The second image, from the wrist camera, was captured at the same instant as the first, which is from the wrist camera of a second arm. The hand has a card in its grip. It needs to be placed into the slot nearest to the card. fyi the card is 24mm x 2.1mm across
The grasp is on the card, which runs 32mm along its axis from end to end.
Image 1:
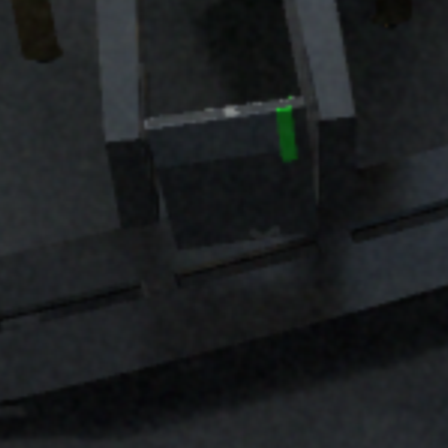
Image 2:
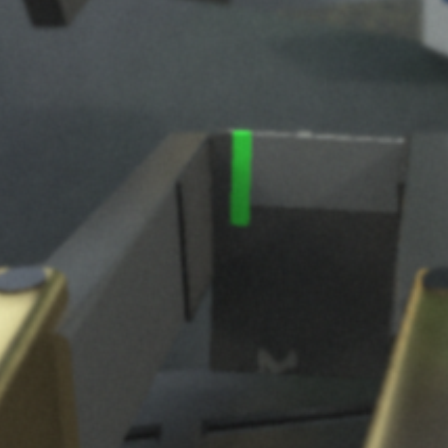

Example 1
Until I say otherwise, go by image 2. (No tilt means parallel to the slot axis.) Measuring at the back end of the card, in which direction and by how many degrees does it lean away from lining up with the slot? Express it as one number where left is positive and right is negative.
-4°
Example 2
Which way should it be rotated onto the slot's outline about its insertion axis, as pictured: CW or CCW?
CCW
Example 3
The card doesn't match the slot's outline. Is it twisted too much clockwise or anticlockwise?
clockwise
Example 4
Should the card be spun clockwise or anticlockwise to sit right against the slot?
anticlockwise
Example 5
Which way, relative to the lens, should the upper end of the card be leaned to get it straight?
Toward the lens
